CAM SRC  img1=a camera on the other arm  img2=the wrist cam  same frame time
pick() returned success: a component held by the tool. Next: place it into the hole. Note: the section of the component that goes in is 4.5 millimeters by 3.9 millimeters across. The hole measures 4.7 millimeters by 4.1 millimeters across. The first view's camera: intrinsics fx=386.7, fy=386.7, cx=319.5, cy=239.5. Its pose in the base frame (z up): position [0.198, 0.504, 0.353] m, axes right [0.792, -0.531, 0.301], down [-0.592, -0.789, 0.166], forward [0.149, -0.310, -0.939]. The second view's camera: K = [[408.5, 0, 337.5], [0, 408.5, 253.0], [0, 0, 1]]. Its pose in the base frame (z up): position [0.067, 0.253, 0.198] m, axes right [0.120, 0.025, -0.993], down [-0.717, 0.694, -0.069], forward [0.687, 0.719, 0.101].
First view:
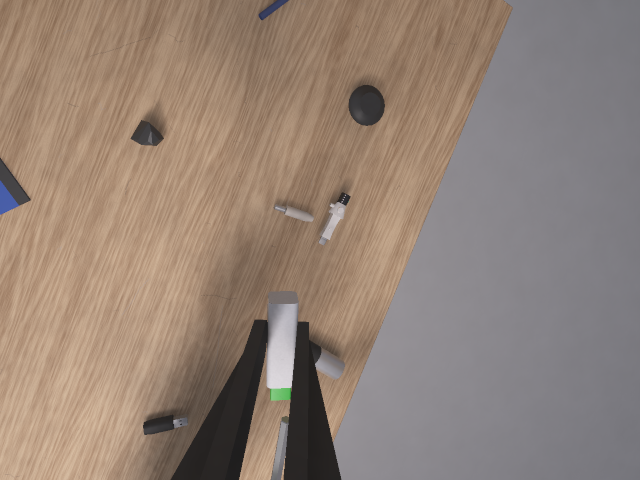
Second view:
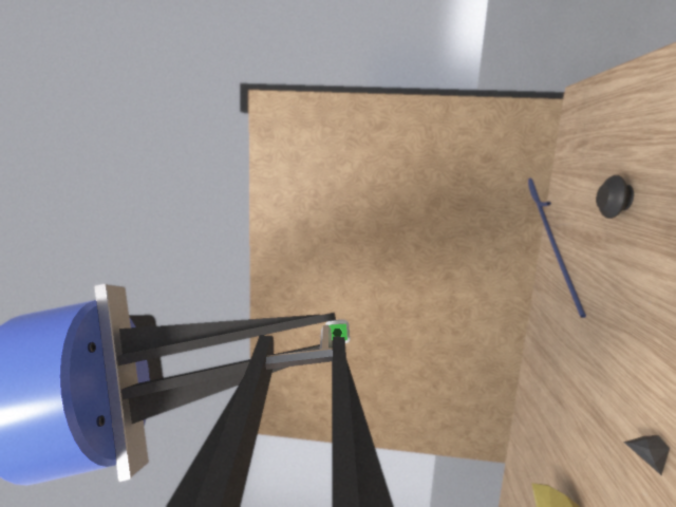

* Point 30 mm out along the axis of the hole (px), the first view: (278, 455)
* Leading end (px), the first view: (286, 419)
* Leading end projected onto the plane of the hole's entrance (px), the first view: (287, 401)
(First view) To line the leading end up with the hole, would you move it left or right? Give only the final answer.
Left
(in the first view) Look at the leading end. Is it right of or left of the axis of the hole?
Right
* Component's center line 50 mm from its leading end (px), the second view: (325, 352)
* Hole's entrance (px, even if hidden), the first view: (280, 393)
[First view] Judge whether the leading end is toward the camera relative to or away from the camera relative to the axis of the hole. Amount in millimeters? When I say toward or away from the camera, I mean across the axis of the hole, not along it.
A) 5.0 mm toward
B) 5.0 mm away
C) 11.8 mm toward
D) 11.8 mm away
A
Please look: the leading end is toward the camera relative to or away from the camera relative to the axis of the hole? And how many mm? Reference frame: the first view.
Toward, 5.0 mm
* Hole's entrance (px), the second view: (337, 332)
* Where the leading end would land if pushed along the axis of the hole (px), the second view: (326, 328)
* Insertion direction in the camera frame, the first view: [0.05, -0.96, -0.26]
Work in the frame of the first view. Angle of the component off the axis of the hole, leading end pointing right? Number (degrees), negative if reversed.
7
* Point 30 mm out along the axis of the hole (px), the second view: (338, 336)
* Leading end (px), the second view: (326, 329)
